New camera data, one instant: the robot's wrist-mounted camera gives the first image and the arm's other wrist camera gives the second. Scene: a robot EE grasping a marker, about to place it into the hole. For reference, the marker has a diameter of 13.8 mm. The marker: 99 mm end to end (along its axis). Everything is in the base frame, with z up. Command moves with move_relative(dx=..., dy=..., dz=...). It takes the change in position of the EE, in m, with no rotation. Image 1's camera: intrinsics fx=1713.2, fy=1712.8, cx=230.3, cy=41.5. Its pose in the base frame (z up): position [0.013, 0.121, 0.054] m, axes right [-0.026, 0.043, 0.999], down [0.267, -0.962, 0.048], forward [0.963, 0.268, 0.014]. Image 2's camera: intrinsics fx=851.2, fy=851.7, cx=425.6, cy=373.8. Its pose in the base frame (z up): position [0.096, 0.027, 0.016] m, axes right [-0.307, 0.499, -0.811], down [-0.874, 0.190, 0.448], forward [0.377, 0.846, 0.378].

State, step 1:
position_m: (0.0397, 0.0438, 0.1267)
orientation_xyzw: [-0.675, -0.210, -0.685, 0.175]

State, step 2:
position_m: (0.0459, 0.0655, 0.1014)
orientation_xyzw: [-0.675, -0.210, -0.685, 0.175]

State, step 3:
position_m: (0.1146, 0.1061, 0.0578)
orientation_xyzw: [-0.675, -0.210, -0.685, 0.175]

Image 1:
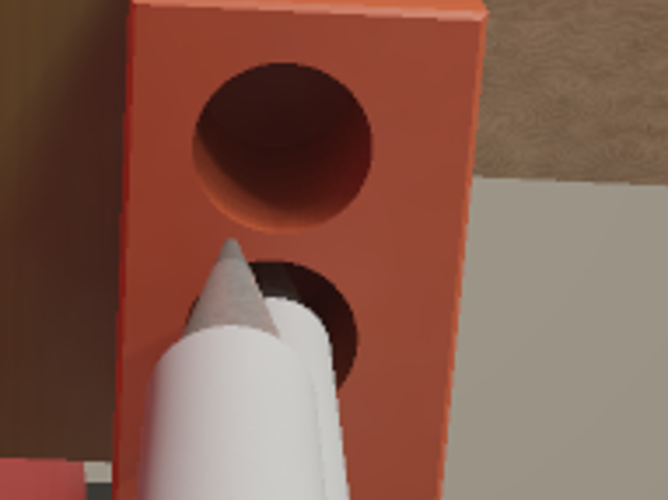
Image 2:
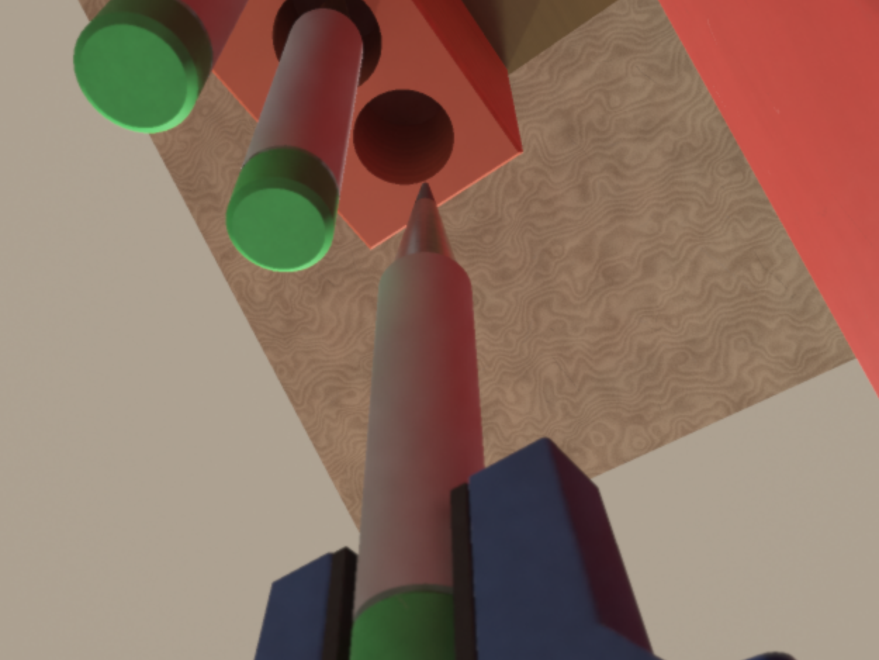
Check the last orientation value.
[-0.675, -0.210, -0.685, 0.175]

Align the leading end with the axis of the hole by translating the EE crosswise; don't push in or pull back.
move_relative(dx=-0.0003, dy=0.0005, dz=0.0059)
